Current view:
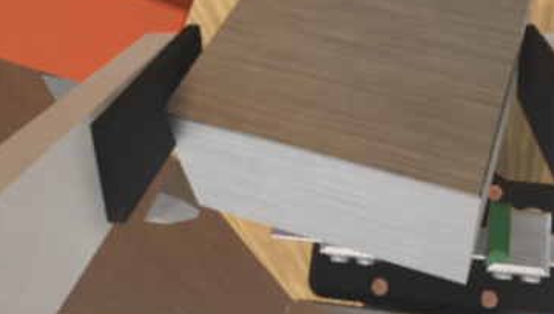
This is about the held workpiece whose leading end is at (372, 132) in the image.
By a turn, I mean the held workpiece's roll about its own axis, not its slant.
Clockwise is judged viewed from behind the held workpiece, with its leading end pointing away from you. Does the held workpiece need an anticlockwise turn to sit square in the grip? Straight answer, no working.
Yes
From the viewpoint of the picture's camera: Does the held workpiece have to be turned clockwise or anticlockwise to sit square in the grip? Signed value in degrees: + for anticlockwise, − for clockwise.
17.8
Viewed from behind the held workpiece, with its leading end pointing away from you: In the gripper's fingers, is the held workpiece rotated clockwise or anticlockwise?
Clockwise
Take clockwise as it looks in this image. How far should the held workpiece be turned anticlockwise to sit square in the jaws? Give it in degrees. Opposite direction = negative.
17.8
